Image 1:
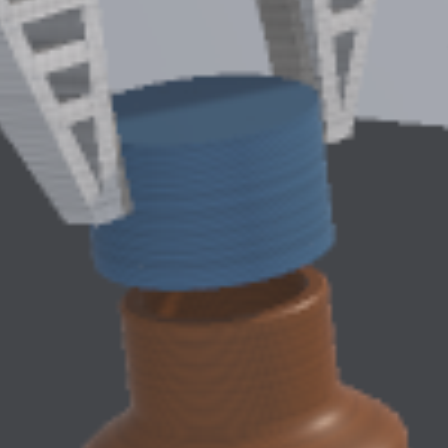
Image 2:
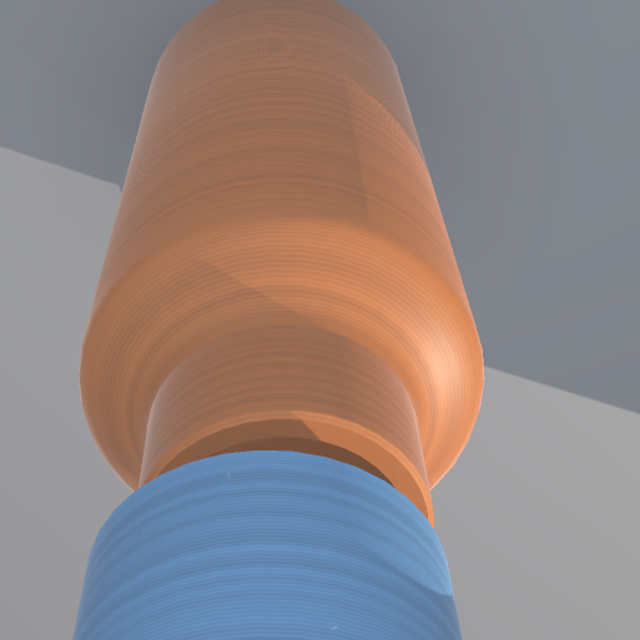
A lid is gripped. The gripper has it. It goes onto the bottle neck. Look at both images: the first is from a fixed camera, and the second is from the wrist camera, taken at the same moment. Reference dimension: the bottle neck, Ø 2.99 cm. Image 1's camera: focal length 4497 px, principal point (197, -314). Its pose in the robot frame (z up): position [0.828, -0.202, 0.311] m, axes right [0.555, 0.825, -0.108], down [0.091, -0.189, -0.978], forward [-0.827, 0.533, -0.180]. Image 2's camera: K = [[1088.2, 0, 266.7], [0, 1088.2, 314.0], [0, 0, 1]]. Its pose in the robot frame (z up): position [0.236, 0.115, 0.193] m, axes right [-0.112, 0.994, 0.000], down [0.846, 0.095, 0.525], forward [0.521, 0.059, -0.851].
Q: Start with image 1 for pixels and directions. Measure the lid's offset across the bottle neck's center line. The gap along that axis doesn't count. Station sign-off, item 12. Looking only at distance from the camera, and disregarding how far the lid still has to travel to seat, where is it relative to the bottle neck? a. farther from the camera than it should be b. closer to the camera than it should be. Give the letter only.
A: b
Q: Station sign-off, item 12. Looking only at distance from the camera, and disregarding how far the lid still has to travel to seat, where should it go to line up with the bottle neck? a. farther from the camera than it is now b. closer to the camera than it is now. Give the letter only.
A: a
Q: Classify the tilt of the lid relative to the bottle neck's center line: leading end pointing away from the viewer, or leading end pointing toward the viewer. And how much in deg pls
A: 0.0 degrees
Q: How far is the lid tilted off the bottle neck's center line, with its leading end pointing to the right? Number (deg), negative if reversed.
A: 0.0
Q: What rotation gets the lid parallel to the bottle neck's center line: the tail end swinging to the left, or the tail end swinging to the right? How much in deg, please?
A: 0.0 degrees
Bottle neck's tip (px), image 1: (223, 290)
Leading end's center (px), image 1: (214, 251)
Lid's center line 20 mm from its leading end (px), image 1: (198, 115)
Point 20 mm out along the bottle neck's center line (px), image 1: (208, 155)
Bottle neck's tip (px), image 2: (284, 534)
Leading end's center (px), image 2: (267, 589)
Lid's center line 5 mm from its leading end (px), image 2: (267, 630)
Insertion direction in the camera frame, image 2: [0.00, -0.52, 0.85]
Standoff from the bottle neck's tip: 6.4 mm
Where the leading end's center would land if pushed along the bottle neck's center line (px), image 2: (267, 542)
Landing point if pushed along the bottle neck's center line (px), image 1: (218, 294)
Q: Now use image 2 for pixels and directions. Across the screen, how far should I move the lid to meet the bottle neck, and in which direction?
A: 1.7 mm to the right
